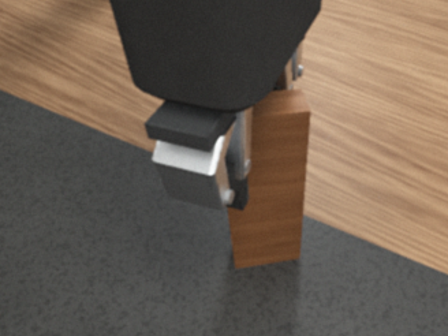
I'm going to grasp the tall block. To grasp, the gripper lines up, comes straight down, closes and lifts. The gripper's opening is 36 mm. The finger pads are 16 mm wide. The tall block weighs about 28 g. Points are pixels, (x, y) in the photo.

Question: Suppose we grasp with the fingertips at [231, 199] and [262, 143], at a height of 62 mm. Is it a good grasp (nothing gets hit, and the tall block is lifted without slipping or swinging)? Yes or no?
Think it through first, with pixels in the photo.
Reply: Way in: clear.
The fingers overlap it by 30 mm from their tips.
Width at the pads: 23 mm
Once gripped, the pads press on it head-on.
Weight: about 28 g
Center of mass: [263, 191], 6 mm horizontally from the middle of where it's gripped
The pads can hold that.
Answer: Yes
